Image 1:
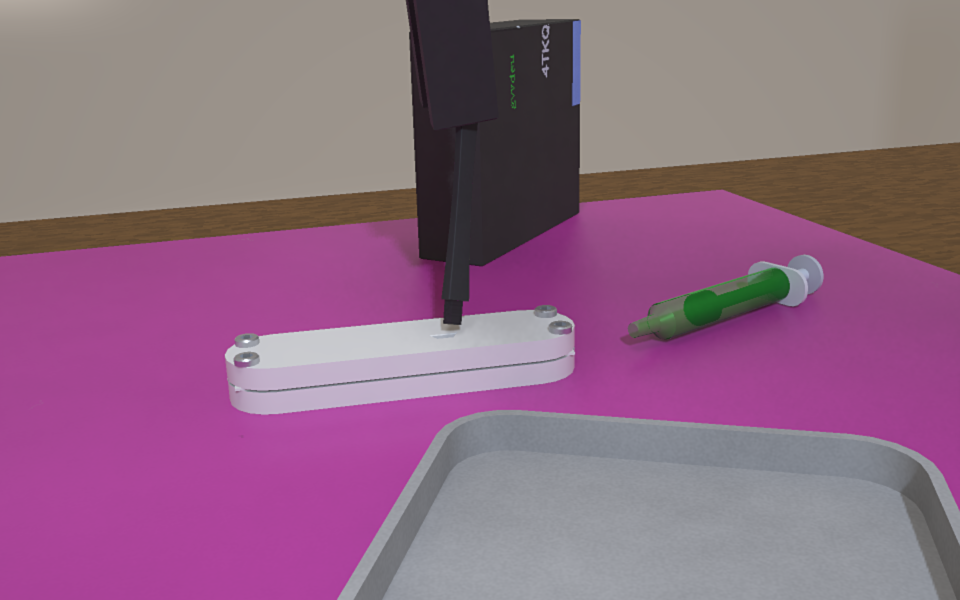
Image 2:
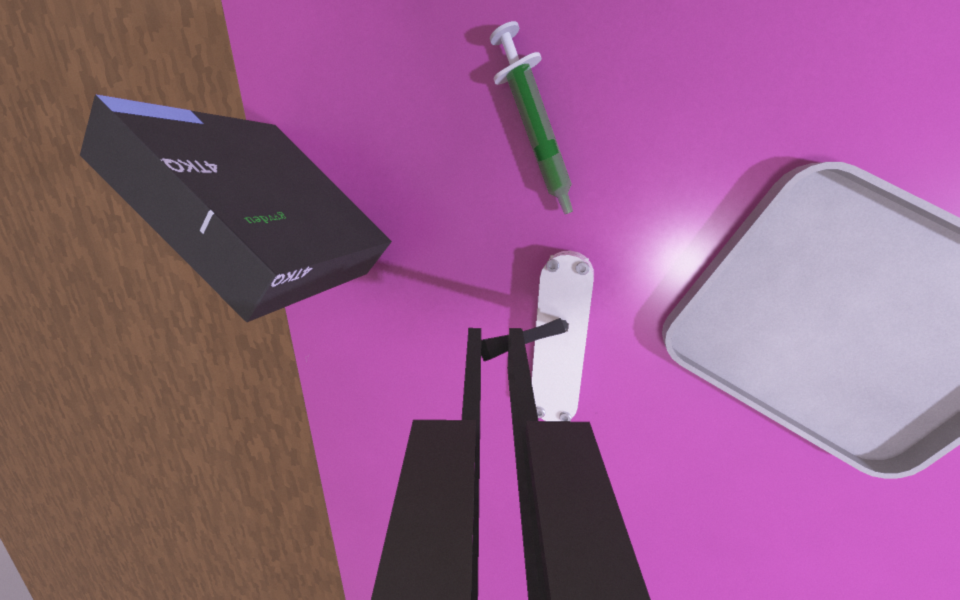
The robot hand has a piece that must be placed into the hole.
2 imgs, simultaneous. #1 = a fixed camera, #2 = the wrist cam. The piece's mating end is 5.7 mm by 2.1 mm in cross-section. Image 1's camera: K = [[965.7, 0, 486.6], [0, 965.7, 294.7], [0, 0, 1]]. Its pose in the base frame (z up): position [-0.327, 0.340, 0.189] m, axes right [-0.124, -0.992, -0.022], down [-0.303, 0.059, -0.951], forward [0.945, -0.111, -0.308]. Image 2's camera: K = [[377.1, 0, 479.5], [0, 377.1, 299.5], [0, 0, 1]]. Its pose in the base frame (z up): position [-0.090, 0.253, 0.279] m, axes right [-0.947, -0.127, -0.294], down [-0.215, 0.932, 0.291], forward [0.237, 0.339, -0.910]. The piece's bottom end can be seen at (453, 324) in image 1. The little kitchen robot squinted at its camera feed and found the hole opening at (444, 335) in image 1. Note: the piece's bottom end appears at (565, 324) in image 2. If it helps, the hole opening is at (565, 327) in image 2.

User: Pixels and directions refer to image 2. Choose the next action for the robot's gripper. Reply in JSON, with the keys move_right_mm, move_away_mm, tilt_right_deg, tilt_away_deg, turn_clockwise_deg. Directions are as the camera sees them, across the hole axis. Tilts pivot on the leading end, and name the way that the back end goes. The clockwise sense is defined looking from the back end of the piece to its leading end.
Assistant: {"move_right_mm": 0.3, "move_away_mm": 2.6, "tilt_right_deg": 21, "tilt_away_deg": 7, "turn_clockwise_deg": 30}
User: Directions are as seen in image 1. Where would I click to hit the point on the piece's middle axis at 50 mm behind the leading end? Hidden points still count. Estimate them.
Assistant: (465, 137)
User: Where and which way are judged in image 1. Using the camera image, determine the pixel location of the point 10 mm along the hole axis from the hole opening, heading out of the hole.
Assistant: (442, 299)
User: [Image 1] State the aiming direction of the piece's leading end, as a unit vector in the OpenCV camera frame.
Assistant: [-0.06, 1.00, -0.06]
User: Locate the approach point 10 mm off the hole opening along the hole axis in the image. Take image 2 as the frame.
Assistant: (563, 334)
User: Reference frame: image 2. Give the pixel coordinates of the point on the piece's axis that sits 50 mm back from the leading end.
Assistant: (512, 341)
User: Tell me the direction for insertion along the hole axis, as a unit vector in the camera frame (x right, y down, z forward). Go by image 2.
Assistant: [0.29, -0.29, 0.91]
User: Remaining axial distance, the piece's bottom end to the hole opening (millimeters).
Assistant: 2.9 mm
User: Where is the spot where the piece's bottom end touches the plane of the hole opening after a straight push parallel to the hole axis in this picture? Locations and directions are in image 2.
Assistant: (566, 322)
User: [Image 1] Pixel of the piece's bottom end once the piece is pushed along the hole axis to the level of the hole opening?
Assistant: (454, 335)
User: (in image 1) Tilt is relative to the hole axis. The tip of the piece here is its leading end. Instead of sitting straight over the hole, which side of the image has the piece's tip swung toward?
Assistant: Left
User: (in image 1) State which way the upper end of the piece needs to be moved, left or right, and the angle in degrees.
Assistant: Left, 6 degrees
